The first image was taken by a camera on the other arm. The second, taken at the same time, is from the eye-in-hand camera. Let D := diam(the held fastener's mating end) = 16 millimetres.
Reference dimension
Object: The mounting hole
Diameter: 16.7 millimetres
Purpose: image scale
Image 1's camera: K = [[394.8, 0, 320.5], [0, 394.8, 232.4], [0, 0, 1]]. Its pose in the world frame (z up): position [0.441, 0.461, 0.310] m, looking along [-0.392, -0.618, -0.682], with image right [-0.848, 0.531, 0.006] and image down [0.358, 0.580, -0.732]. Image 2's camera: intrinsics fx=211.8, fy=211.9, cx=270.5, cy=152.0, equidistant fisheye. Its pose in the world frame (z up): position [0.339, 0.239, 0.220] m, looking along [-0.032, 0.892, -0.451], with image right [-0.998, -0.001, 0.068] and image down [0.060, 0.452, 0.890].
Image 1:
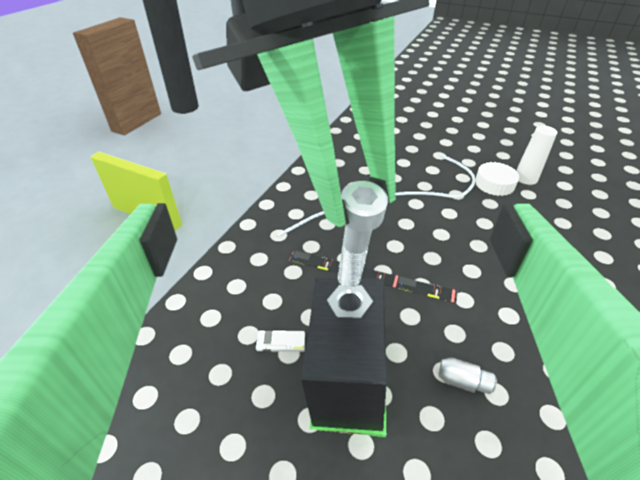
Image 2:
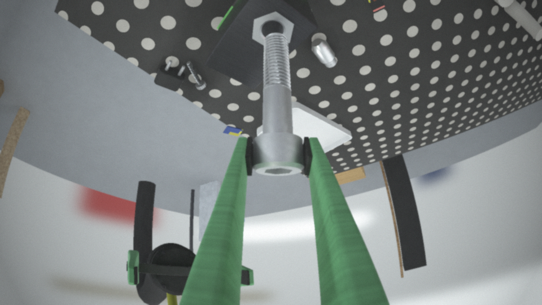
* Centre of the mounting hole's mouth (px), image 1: [349, 300]
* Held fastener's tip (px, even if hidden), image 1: [349, 279]
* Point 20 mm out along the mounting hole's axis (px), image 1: [348, 282]
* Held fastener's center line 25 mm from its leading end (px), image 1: [352, 259]
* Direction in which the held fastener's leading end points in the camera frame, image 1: [-0.04, 0.60, 0.80]
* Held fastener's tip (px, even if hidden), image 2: [276, 40]
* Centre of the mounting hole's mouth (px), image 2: [272, 31]
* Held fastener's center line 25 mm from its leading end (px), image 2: [276, 68]
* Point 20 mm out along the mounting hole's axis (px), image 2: [272, 44]
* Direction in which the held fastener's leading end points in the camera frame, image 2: [0.00, -0.95, 0.30]
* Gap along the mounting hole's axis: 19.8 mm
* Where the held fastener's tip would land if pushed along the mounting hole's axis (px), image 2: [275, 27]
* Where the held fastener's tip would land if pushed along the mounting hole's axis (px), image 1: [349, 296]
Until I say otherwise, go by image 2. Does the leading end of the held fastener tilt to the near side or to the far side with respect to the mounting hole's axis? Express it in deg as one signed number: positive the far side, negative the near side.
-13
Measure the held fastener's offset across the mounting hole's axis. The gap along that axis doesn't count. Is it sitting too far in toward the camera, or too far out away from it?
Too far in toward the camera
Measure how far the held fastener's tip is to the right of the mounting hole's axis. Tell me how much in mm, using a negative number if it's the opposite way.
2.2
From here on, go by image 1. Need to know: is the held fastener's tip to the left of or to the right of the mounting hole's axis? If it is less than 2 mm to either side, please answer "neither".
neither
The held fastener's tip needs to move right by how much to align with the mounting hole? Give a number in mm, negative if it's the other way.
-0.2
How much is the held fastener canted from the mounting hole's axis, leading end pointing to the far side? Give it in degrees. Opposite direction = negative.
11
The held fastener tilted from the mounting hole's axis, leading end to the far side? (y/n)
Yes
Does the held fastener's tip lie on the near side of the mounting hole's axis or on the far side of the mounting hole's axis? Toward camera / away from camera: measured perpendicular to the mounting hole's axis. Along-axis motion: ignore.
Far side
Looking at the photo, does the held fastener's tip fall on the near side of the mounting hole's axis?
No
